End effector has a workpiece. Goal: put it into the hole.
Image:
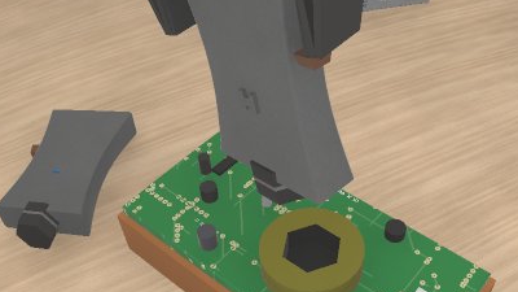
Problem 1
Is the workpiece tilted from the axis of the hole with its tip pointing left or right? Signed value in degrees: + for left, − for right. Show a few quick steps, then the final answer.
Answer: Tip at (288, 185)
50 mm back along its center line: (251, 13)
If it were straight, that would be at (282, 23)
The difference has a component of 31.9 px left
At about 4.59 px/mm, that's 31.9 / 4.59 = 6.9 mm
Its back end leans asin(6.9 / 50) = 8° that way, so its tip points right
Answer: -8
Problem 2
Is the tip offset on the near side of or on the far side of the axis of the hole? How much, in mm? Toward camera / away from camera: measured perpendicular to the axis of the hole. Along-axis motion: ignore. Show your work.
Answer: Tip at (288, 185), hole at (311, 247)
Gap along the axis ≈ 18.6 mm
Pushed straight in, it lands at (290, 230)
Its miss has a component of 17.9 px to the far side
Scale that way ≈ 2.69 px/mm
Offset = 17.9 / 2.69 = 6.7 mm
Answer: far side, 6.7 mm
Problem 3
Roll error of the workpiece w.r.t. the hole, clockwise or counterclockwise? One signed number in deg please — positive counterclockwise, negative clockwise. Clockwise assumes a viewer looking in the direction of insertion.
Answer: -7
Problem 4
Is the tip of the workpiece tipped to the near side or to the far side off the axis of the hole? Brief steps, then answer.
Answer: If it were straight, the workpiece would be seen about 44° from end-on
It's seen about 52° from end-on
Its back end leans 52 - 44 = 8° to the far side, so its tip points to the near side
Answer: near side
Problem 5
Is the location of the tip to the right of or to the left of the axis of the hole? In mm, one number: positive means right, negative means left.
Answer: -6.2
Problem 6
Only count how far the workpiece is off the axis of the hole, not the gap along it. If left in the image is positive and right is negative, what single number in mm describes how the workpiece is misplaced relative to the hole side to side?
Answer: +6.2 mm
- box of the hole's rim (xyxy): [283, 224, 340, 271]
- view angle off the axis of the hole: 38°
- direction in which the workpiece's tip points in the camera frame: [0.13, 0.72, 0.68]
